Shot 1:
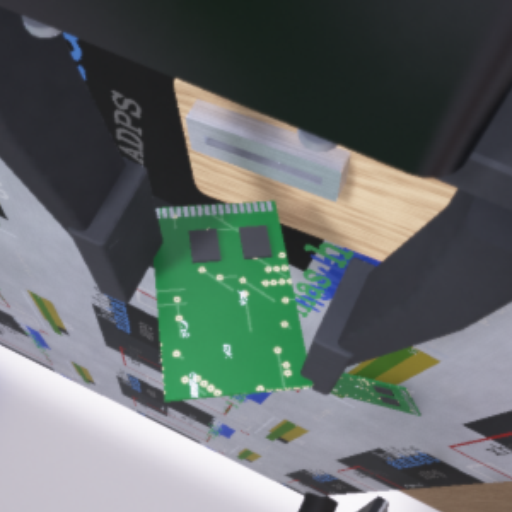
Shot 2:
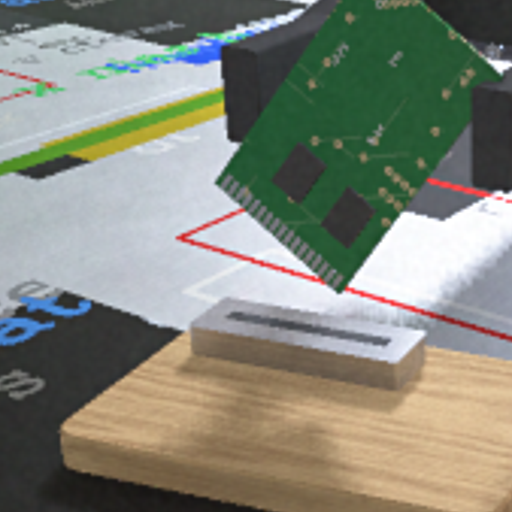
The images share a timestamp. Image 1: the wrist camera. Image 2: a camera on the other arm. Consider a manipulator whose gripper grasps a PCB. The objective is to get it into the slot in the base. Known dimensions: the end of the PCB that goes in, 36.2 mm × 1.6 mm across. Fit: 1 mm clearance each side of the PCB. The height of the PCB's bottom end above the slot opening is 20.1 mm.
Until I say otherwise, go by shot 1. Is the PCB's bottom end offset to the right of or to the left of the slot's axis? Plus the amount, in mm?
6.1 mm left
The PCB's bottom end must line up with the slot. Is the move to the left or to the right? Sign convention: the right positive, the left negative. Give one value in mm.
6.1
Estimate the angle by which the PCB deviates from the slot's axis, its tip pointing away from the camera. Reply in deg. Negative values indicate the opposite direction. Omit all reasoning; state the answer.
22
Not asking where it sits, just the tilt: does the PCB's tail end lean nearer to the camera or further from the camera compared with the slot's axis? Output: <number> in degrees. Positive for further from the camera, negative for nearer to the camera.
-22
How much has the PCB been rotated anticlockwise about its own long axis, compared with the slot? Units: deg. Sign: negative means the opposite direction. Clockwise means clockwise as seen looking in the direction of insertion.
-5
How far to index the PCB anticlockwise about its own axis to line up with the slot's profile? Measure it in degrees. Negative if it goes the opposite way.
5
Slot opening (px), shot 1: [261, 160]
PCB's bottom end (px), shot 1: [212, 206]
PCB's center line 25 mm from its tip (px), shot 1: [222, 276]
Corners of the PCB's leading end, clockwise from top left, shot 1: [149, 208], [275, 200], [274, 204], [149, 212]
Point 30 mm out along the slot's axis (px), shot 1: [217, 243]
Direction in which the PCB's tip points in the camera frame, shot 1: [-0.13, -0.89, 0.44]
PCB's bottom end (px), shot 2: [277, 238]
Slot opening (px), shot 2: [307, 328]
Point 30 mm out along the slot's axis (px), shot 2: [299, 200]
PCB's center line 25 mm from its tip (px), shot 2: [341, 150]
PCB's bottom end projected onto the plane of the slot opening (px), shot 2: [283, 322]
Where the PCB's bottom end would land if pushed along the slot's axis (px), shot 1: [242, 151]
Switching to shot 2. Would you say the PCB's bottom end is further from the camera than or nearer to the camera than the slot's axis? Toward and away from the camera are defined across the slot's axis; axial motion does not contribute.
Further
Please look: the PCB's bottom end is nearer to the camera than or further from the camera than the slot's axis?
Further
